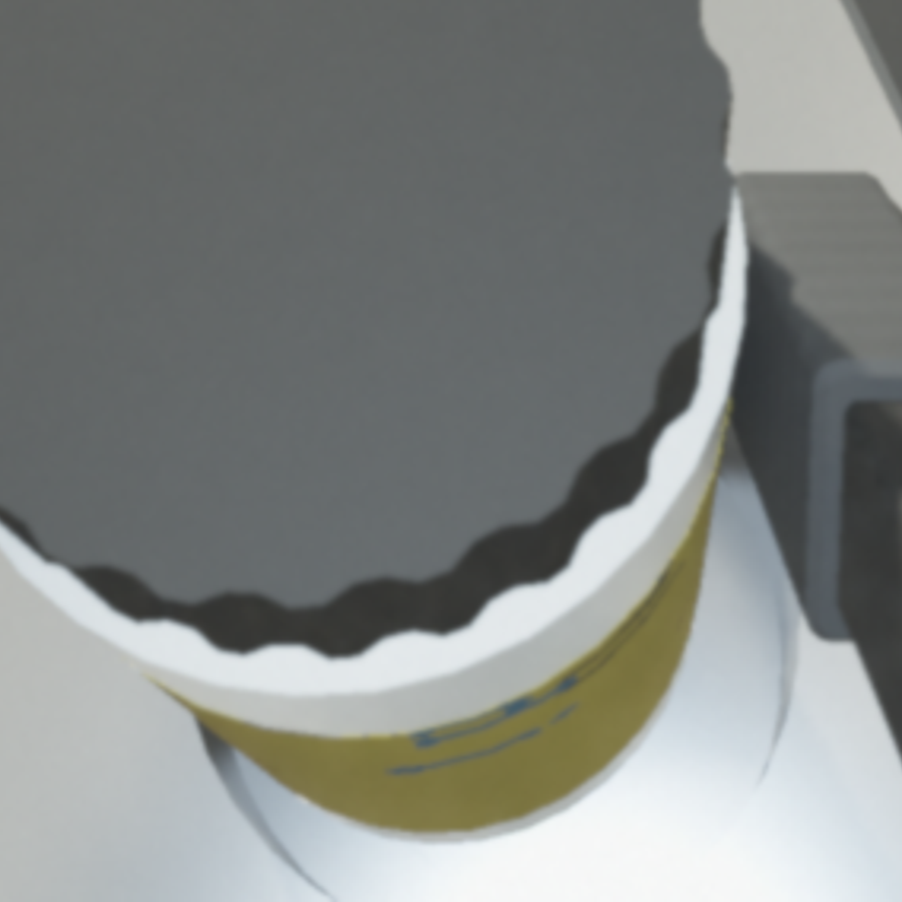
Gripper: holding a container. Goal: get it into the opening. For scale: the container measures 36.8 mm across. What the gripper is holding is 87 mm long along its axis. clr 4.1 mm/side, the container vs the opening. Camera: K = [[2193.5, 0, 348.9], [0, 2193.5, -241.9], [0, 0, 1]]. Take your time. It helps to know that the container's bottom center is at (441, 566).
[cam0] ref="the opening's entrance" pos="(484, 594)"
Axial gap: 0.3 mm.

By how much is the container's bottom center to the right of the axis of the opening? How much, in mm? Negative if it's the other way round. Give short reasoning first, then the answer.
Bottom at (441, 566), opening at (484, 594)
Gap along the axis ≈ 0.3 mm
Pushed straight in, it lands at (441, 567)
Its miss has a component of 41.4 px to the left
Scale that way ≈ 13.79 px/mm
Offset = 41.4 / 13.79 = 3.0 mm
Final answer: -3.0
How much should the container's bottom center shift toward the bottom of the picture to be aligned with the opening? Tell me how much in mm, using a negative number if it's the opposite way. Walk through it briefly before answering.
Bottom at (441, 566), opening at (484, 594)
Gap along the axis ≈ 0.3 mm
Pushed straight in, it lands at (441, 567)
Its miss has a component of 27.8 px toward the top of the picture
Scale that way ≈ 14.5 px/mm
Offset = 27.8 / 14.5 = 1.9 mm
Final answer: 1.9
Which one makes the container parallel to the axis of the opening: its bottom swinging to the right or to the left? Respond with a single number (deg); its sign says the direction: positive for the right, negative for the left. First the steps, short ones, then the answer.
Bottom at (441, 566)
50 mm back along its center line: (373, 385)
If it were straight, that would be at (380, 384)
The difference has a component of 6.7 px to the left
At about 18.73 px/mm, that's 6.7 / 18.73 = 0.4 mm
Its upper end leans asin(0.4 / 50) = 0° that way
Final answer: 0
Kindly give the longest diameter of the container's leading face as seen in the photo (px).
472 px
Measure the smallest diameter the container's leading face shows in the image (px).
448 px
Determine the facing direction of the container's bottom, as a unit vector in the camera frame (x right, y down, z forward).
[0.11, 0.51, 0.85]
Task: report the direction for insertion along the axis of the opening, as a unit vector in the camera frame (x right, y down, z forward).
[0.10, 0.51, 0.86]
